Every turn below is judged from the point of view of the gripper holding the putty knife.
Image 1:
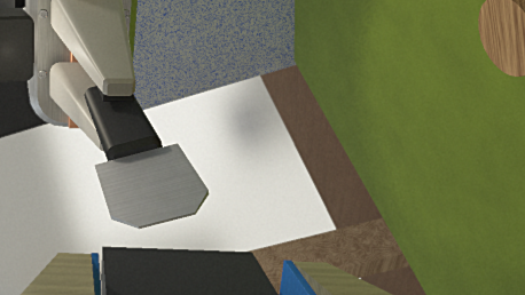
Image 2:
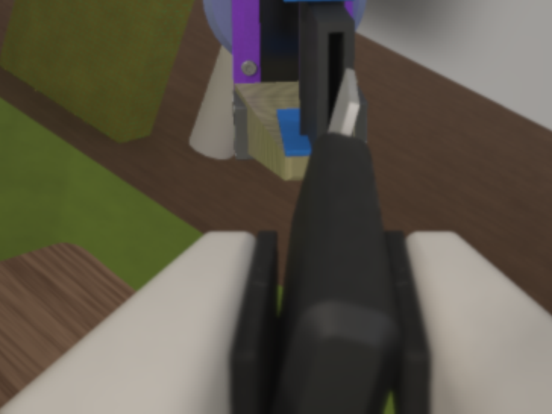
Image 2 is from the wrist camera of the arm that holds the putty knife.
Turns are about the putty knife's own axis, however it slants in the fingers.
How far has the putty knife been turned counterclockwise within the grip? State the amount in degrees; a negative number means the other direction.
-15.3
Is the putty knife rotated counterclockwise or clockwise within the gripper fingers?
Clockwise
